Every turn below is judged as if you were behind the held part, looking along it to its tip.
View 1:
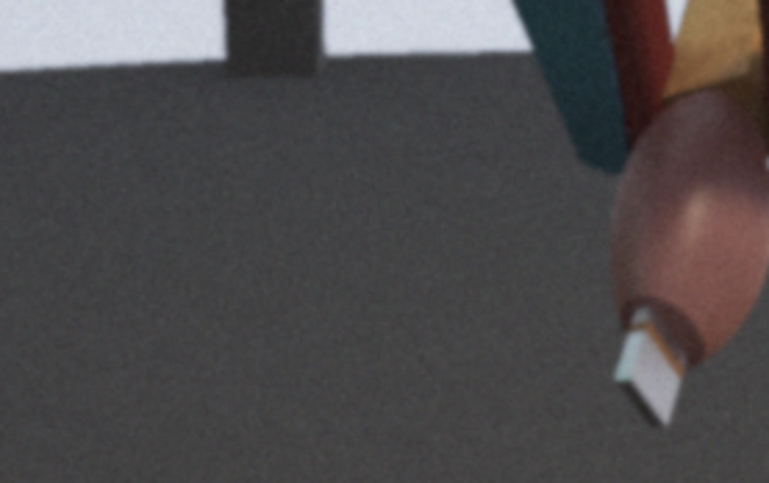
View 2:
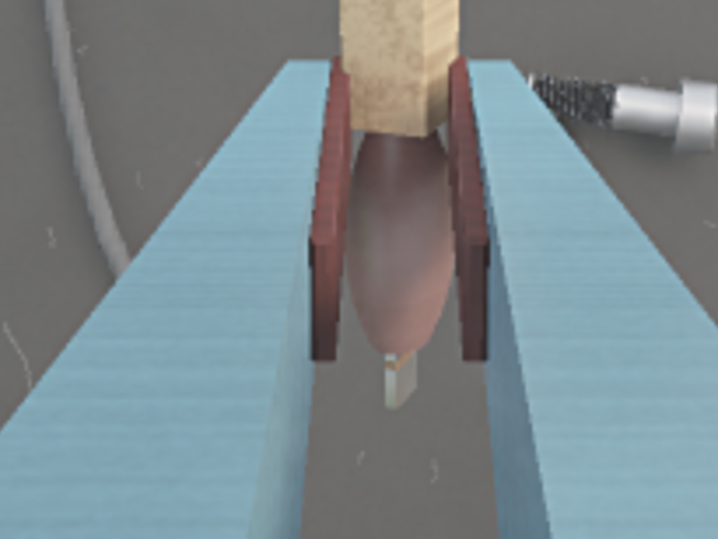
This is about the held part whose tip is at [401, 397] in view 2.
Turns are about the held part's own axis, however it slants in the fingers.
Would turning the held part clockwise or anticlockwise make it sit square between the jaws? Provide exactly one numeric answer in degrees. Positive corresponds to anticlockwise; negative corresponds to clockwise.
+23
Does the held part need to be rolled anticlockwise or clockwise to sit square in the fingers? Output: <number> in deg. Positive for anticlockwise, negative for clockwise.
+23
